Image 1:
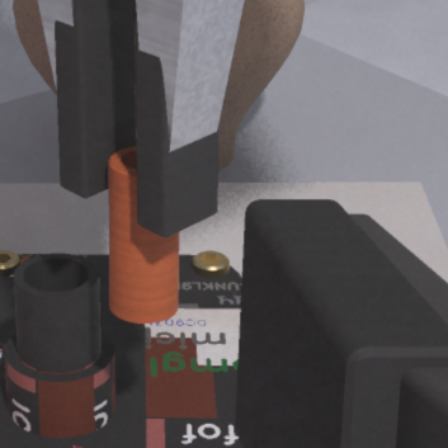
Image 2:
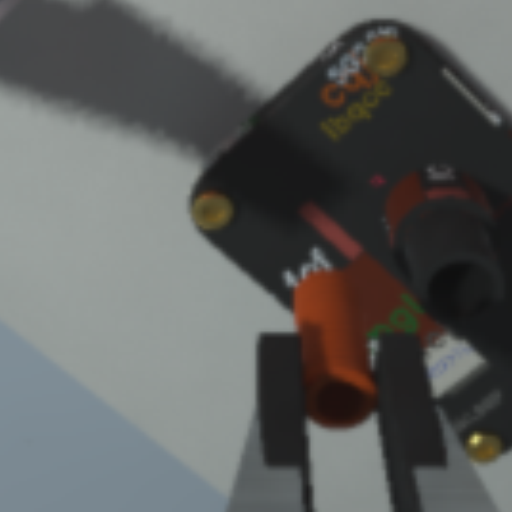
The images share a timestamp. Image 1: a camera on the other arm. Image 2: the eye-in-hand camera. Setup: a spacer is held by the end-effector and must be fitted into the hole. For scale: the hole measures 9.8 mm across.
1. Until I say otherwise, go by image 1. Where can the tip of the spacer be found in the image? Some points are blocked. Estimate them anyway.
(143, 305)
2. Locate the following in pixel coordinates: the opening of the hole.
(56, 274)
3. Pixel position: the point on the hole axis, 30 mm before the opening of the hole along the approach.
(48, 89)
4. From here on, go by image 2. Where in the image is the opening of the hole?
(461, 290)
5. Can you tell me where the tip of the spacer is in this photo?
(326, 297)
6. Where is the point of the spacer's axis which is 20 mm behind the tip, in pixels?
(338, 391)
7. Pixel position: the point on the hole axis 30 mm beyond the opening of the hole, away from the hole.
(506, 428)
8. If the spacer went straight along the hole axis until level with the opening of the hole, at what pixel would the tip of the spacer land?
(324, 281)
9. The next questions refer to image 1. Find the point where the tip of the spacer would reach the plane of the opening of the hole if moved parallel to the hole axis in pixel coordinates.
(143, 331)
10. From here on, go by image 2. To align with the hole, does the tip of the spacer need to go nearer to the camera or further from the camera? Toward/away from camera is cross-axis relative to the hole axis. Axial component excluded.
further
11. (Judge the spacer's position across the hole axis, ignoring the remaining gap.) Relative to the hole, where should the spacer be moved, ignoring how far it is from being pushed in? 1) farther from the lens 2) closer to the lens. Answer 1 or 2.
1
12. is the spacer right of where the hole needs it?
no
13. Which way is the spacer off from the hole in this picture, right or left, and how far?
Left, 18.7 mm
